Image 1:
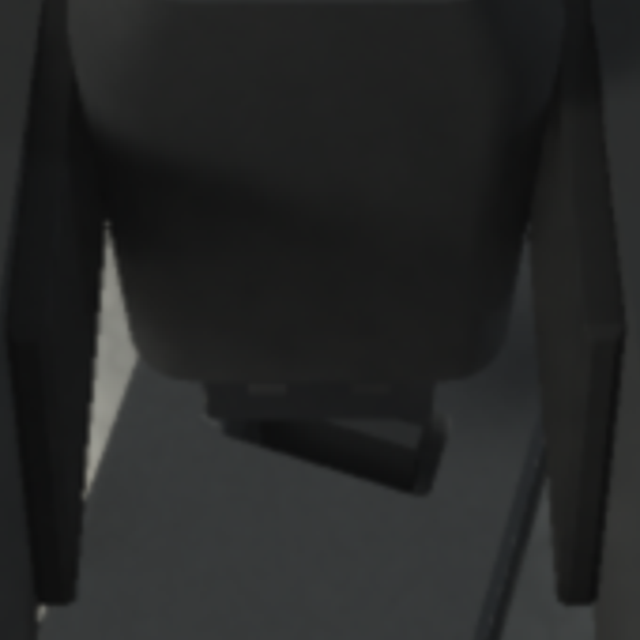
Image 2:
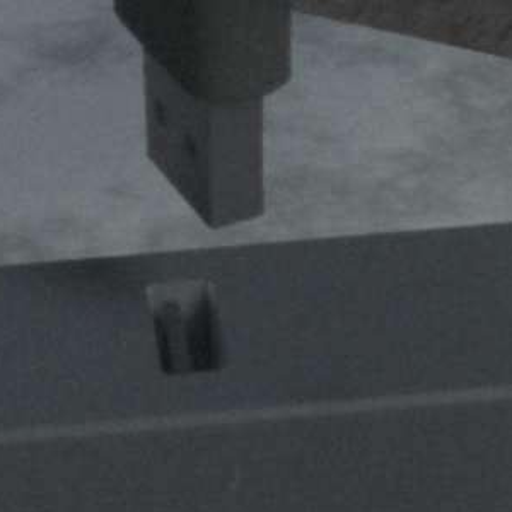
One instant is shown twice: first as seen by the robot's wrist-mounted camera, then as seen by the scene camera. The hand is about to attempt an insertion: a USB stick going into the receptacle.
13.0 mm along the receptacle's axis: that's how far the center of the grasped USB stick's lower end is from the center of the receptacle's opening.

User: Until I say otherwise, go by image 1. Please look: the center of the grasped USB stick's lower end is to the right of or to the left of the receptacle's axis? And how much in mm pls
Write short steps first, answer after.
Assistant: Tip at (319, 379), receptacle at (335, 423)
Gap along the axis ≈ 13.0 mm
Pushed straight in, it lands at (319, 447)
Its miss has a component of 15.9 px to the left
Scale that way ≈ 17.39 px/mm
Offset = 15.9 / 17.39 = 0.9 mm
=> 0.9 mm left
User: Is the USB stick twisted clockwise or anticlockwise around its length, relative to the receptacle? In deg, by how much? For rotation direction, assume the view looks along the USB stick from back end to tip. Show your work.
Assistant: Across its tip, its midline runs from (206, 379) to (432, 379)
Matched to the receptacle, that would run from (212, 345) to (427, 413)
So it's rolled about 18° anticlockwise
=> 18 degrees anticlockwise
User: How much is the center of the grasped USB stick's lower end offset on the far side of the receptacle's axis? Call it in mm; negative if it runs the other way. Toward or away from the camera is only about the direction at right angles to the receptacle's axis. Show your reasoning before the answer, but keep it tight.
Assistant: Image 1: tip at (319, 379), receptacle at (335, 423)
Image 2: tip at (204, 186), receptacle at (187, 325)
Let g be the gap along the axis, d the offset away from image 1's camera, and s the offset to the right in image 1
s ≈ -0.9 mm
In image 1 it looks 2.3 mm out along the axis: 0.28 g + 0.96 d + 0.01 s = 2.3
In image 2 it looks 10.5 mm out along the axis: 0.82 g - 0.22 d + 0.52 s = 10.5
Solving: g = 13.0 mm, d = -1.4 mm
=> -1.4
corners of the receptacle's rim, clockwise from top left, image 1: (245, 349), (454, 414), (428, 500), (216, 433)
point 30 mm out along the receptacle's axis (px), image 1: (337, 243)
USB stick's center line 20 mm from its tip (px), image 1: (318, 249)
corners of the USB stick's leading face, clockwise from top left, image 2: (145, 157), (198, 143), (265, 217), (210, 232)
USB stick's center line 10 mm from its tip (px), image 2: (201, 70)
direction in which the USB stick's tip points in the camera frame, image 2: [0.05, 0.79, 0.61]
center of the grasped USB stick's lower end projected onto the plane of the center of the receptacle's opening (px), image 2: (207, 327)
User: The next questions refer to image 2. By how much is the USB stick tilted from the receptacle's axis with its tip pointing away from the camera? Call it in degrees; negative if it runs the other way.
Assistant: 0
